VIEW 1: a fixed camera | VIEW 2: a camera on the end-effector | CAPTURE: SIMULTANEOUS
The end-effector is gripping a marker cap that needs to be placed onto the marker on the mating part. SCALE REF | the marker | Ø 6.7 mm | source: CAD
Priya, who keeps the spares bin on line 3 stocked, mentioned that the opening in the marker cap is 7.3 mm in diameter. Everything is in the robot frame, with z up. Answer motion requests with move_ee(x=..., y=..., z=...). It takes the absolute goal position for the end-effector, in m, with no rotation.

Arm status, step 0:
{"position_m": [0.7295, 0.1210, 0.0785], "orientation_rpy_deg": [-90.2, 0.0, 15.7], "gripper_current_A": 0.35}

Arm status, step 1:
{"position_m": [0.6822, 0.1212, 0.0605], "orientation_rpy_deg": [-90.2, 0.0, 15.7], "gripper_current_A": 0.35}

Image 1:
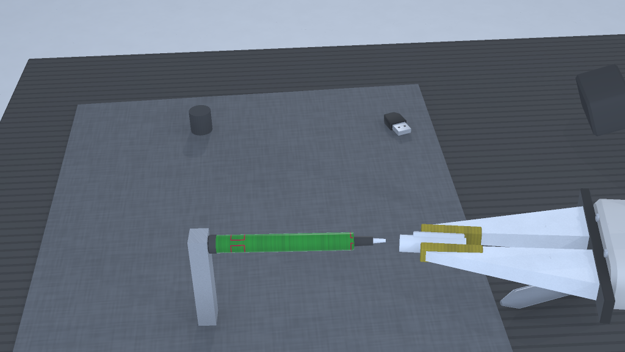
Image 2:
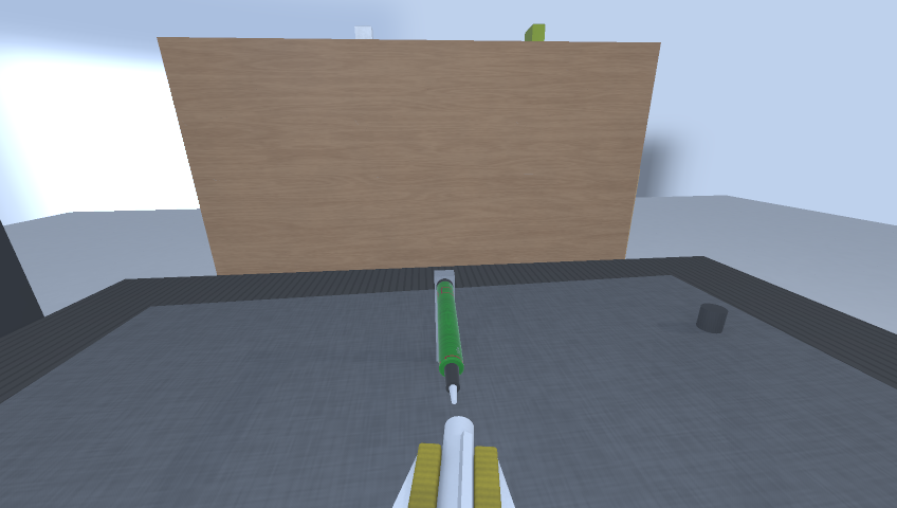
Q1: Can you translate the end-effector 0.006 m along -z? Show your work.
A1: Now at [0.6822, 0.1212, 0.0605]
Move by [0.0000, 0.0000, -0.0060]
x: 0.6822 + 0.0000 = 0.6822
y: 0.1212 + 0.0000 = 0.1212
z: 0.0605 - 0.0060 = 0.0545
Answer: move_ee(x=0.6822, y=0.1212, z=0.0545)
